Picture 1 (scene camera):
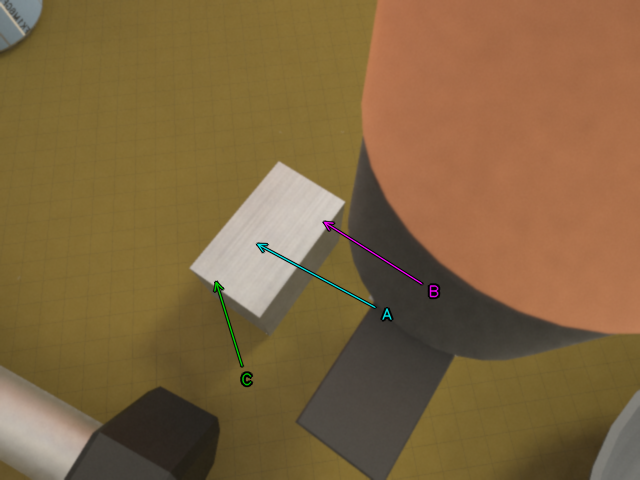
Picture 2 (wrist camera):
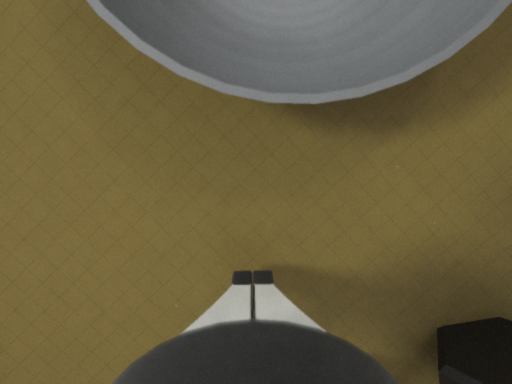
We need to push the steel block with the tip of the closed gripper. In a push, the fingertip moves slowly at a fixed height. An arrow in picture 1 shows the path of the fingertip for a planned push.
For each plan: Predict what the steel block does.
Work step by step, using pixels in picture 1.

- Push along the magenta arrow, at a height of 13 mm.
Center of mass: (274, 252)
Path: (421, 283) to (324, 222)
Looking along the push, its line passes 27 mm right of the center of mass.
Pushing on the right turns it counterclockwise.
Answer: It slides, and turns counterclockwise by about 20° (seen from above).
